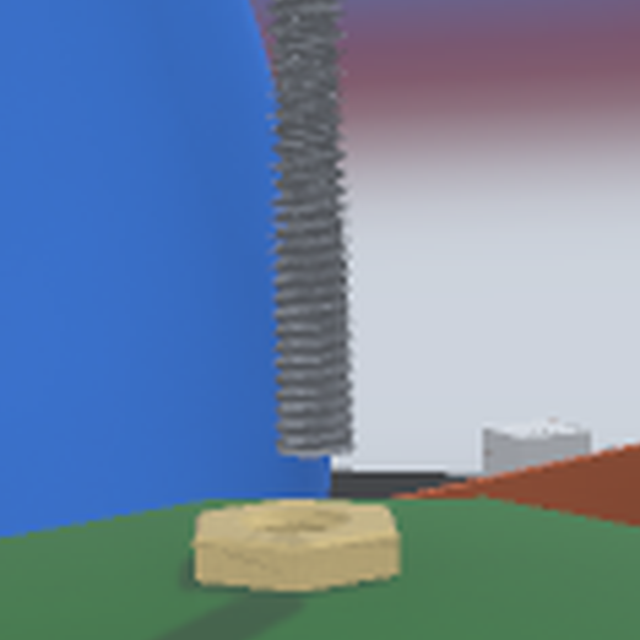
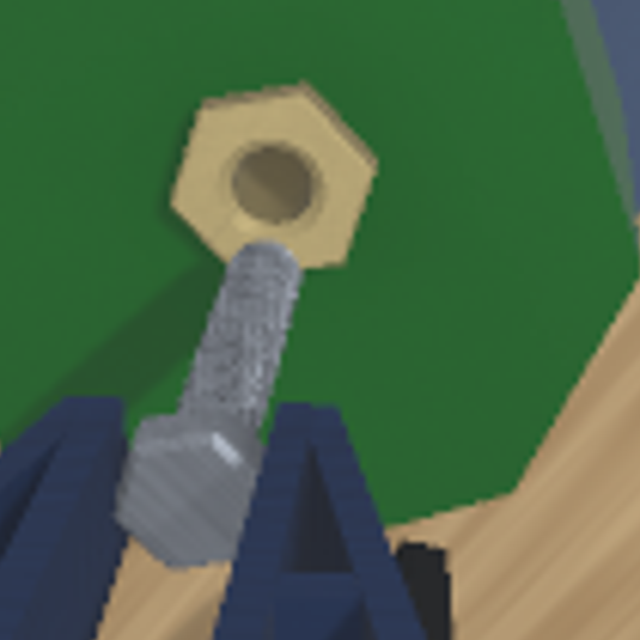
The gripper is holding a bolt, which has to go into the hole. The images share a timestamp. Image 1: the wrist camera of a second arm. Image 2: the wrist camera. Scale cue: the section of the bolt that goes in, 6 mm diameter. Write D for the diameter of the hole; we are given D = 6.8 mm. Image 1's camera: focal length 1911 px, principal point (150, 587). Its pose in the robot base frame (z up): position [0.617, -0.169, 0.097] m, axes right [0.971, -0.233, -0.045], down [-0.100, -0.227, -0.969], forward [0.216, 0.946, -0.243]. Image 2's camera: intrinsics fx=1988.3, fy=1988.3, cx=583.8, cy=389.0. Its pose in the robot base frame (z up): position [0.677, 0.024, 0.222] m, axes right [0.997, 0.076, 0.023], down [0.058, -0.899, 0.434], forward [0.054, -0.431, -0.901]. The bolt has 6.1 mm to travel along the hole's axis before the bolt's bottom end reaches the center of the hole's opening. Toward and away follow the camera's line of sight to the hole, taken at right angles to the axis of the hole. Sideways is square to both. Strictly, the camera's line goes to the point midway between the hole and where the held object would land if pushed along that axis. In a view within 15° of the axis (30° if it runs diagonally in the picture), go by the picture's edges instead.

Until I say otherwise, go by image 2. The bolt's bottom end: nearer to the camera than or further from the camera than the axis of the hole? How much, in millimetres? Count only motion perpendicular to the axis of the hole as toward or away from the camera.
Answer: 4.6 mm further

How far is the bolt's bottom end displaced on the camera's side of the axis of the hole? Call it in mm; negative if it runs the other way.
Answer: -4.6

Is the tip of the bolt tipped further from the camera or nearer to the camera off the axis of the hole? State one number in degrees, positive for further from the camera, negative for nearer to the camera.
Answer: 0

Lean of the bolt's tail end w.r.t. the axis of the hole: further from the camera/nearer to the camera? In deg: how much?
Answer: 0°

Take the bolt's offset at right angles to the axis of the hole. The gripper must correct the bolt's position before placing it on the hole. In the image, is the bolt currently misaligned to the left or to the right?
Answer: To the right
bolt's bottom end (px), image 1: (315, 450)
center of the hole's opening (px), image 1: (294, 520)
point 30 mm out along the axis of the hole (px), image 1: (283, 112)
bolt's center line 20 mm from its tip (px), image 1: (308, 168)
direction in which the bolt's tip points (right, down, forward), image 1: [0.05, 0.97, 0.24]
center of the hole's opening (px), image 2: (271, 190)
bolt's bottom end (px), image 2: (265, 272)
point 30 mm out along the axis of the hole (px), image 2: (220, 339)
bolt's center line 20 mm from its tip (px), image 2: (231, 379)
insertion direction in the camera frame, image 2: [-0.02, -0.43, 0.90]
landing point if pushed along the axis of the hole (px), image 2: (274, 245)
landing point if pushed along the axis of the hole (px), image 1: (317, 532)
